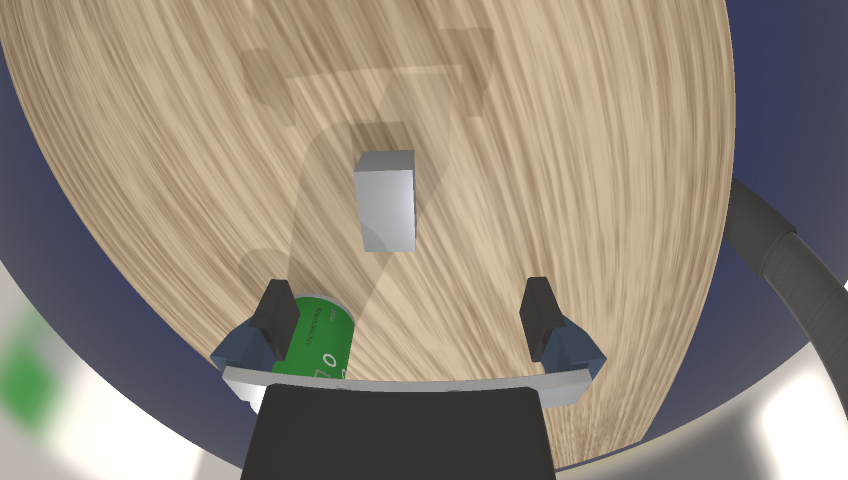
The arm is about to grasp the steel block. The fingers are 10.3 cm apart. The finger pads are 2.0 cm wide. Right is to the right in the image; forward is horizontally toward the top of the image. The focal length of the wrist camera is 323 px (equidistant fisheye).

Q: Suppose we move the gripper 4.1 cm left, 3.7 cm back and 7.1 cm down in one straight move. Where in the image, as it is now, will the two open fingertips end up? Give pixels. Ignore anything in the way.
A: (285, 260) and (428, 259)

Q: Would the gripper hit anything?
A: No.
